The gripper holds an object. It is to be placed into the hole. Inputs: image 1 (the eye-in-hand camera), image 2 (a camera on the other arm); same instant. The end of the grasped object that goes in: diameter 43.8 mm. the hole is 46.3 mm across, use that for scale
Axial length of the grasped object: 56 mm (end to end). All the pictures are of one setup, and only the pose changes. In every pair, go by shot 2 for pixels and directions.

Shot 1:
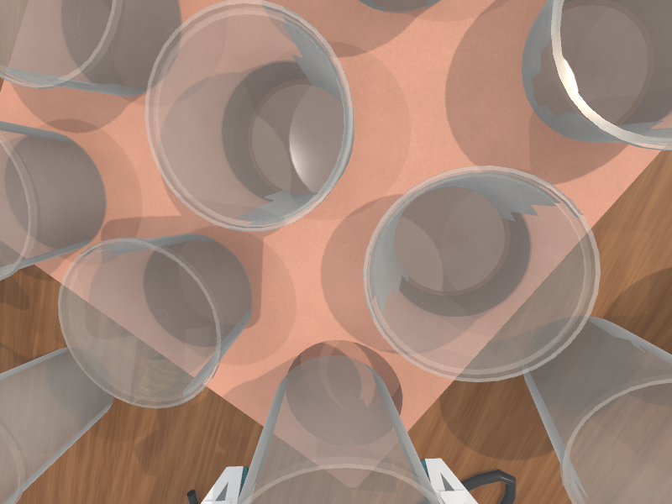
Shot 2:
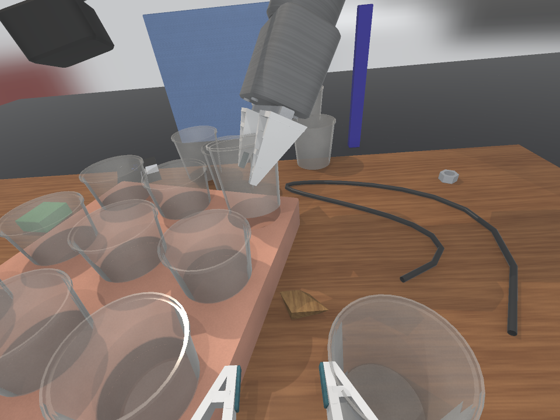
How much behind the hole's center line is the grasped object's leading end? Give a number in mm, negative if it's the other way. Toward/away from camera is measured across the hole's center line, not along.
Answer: -2.5
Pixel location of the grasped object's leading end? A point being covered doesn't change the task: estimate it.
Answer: (254, 206)

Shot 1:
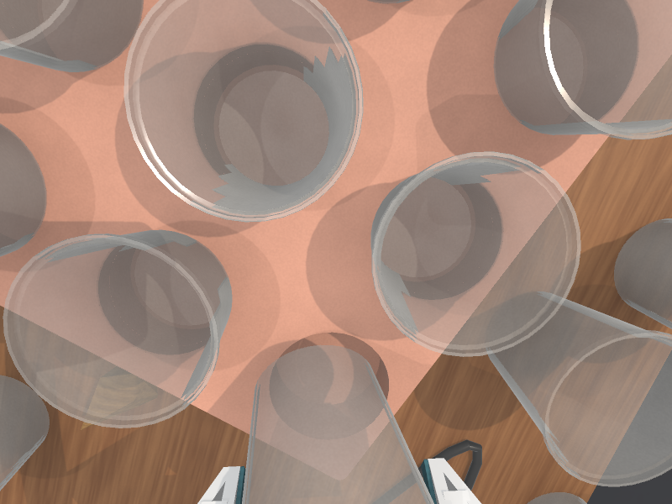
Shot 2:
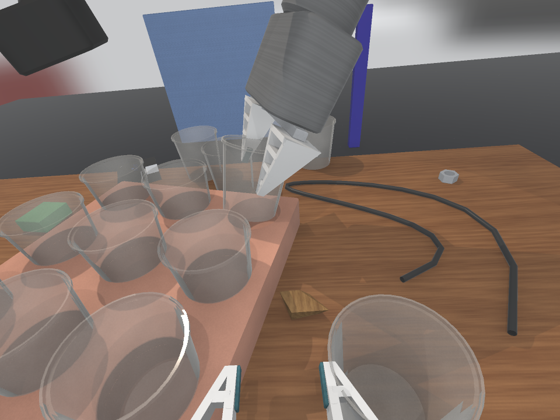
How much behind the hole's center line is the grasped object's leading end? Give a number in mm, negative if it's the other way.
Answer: -5.5
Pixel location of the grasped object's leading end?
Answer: (249, 209)

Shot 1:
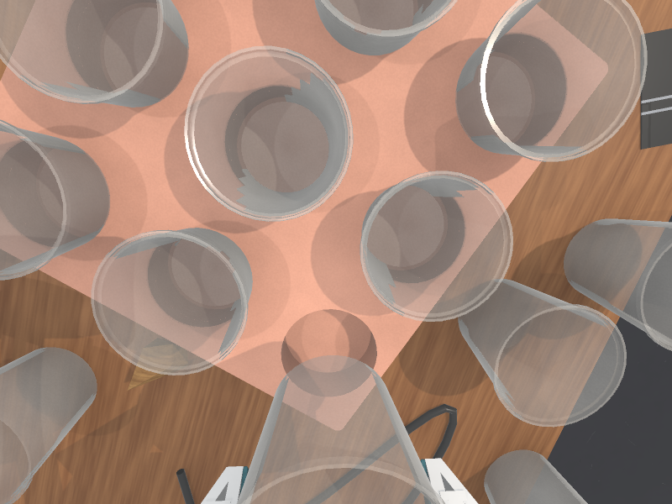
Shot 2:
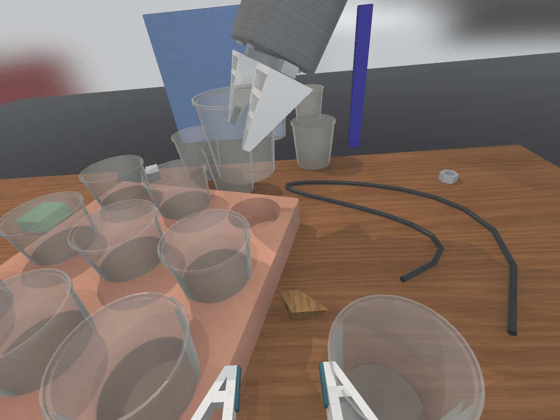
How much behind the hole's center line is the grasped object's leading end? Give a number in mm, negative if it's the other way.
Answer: 0.0
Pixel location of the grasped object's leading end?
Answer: (246, 170)
